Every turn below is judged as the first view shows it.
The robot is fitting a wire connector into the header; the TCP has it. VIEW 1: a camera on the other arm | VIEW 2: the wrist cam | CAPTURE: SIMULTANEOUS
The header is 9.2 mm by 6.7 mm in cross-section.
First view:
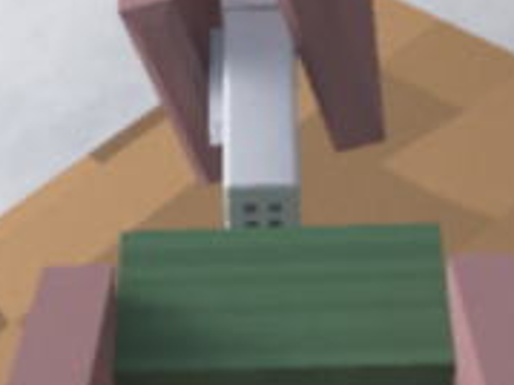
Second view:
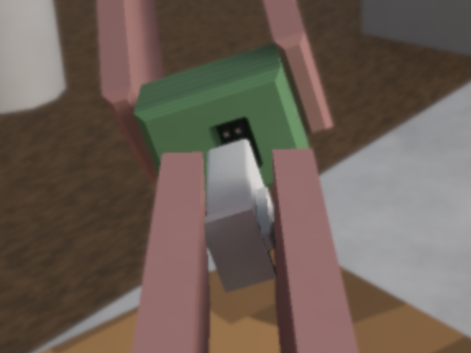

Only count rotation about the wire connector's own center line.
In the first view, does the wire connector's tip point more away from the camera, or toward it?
toward
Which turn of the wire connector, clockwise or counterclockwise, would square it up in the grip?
counterclockwise
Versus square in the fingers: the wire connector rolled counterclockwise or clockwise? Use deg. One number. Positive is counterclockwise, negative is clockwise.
-16
